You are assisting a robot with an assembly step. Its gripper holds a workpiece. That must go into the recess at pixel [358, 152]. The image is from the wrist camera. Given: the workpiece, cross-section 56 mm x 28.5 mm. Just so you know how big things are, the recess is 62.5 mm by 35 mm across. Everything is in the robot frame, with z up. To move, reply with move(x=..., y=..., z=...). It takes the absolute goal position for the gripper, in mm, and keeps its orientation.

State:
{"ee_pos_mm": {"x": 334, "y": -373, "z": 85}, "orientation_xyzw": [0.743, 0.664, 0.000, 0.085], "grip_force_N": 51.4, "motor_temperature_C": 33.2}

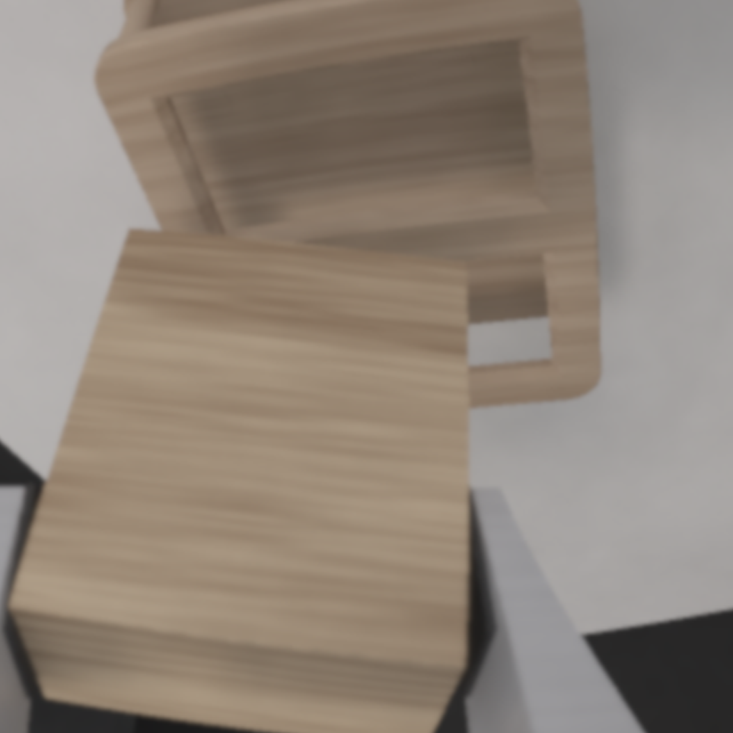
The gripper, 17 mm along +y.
move(x=334, y=-356, z=85)

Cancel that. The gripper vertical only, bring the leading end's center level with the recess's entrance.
move(x=334, y=-373, z=60)
